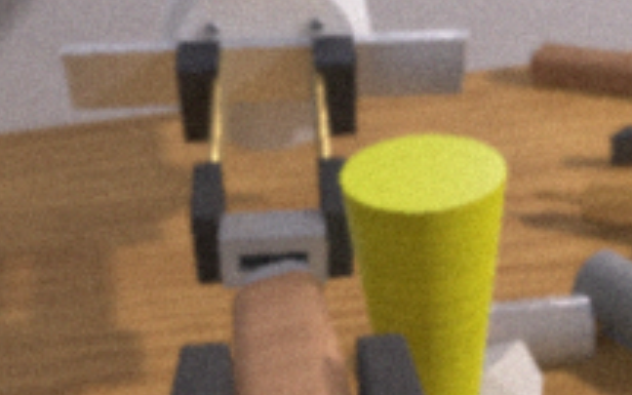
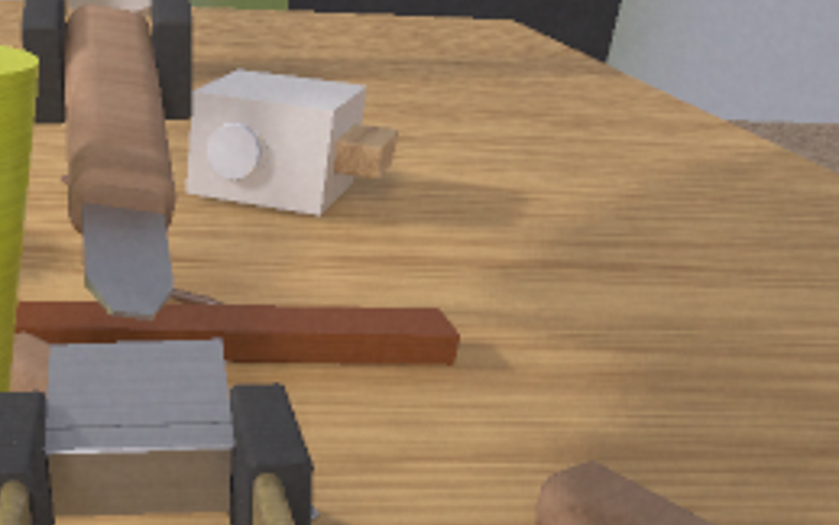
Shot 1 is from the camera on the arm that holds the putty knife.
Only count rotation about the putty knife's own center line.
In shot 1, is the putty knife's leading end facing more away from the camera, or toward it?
Away
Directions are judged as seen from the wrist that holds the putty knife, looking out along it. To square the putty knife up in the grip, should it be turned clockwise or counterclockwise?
Clockwise
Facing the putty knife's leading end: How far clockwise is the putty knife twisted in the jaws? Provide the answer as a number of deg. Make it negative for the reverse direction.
+13
